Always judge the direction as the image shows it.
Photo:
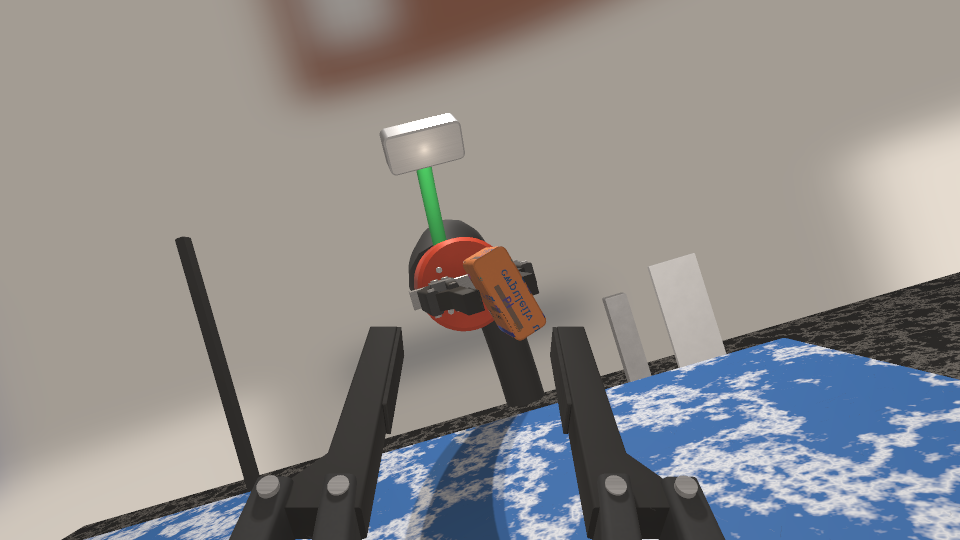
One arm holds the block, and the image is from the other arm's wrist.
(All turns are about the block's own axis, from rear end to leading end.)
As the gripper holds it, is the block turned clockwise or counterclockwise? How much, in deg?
Counterclockwise, 15 deg
